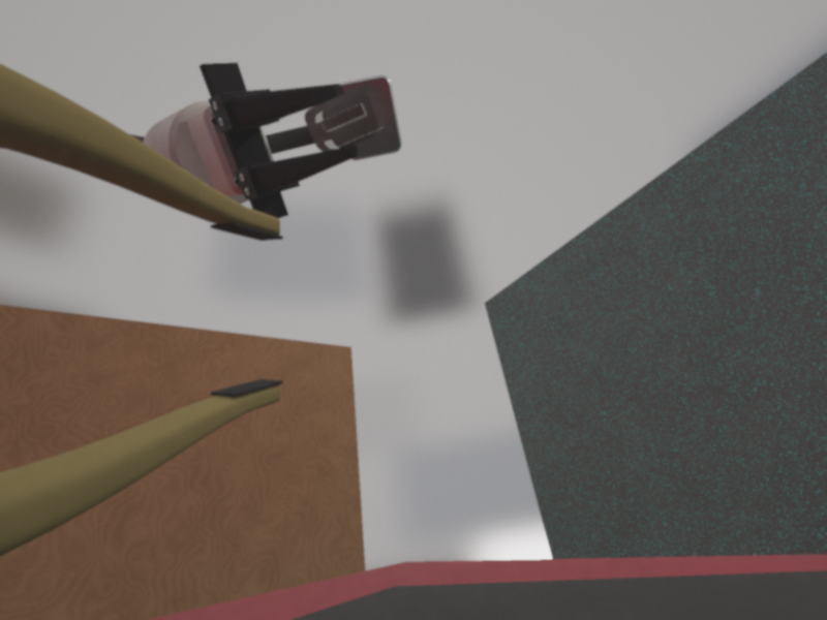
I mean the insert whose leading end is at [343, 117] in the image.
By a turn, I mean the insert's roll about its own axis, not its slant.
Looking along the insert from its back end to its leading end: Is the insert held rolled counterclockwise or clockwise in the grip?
clockwise
